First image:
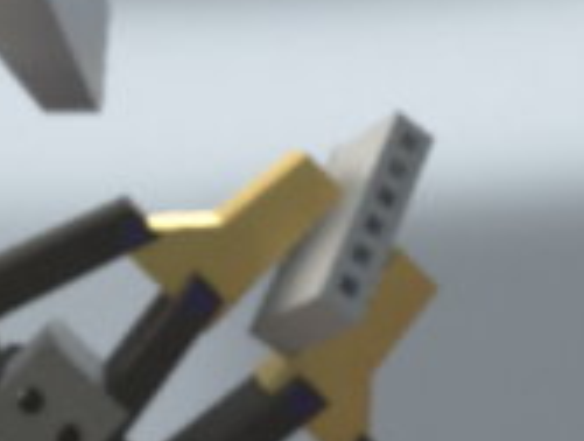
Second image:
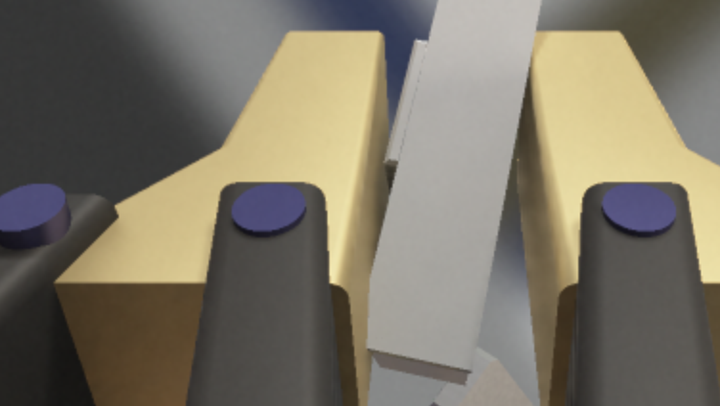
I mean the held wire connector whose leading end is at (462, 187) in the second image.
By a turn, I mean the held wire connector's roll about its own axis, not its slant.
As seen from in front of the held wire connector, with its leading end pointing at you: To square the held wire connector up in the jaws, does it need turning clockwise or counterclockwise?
clockwise
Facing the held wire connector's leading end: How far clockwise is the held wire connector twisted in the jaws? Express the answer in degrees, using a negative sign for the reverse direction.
-11.6
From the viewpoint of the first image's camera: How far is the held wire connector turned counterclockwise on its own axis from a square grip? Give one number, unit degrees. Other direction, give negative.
11.6
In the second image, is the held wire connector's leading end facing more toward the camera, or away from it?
away
